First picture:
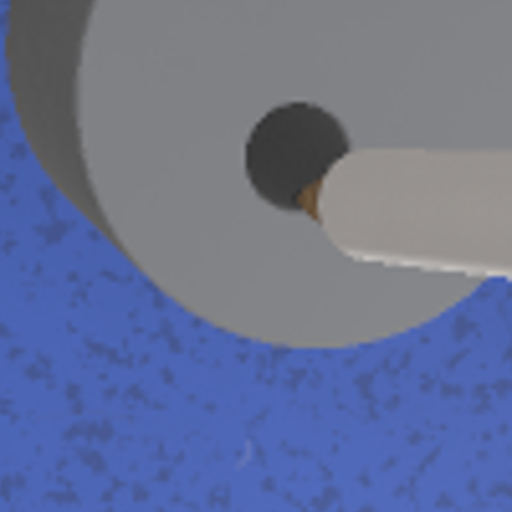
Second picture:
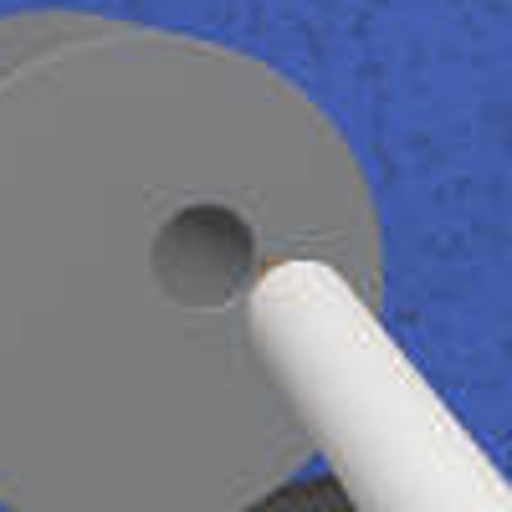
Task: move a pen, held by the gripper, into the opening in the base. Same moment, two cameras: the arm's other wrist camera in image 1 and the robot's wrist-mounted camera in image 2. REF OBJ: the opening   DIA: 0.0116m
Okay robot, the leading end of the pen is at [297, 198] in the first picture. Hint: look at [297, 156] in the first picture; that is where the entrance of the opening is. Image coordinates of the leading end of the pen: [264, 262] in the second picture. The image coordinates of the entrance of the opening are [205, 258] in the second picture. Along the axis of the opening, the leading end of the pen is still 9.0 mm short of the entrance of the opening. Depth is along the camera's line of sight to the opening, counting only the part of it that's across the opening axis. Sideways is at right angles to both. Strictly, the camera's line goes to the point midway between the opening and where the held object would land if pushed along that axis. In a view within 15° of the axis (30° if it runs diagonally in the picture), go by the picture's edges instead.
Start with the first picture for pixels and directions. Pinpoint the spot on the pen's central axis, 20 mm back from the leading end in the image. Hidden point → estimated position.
[370, 204]

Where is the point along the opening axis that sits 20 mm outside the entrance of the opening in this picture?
[355, 191]

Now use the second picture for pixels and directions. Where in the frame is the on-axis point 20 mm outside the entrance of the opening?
[263, 288]

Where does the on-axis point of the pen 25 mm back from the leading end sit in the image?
[310, 327]

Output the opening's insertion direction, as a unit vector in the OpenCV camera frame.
[-0.40, -0.14, 0.91]

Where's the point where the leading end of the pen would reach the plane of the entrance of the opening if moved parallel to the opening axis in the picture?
[238, 249]

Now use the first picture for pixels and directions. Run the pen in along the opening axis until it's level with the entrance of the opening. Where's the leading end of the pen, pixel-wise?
[273, 183]

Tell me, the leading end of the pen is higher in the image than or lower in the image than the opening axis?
lower

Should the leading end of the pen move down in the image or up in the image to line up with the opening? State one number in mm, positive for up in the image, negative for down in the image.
3.8

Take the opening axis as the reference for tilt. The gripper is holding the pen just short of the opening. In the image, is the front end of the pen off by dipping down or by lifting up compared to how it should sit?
down
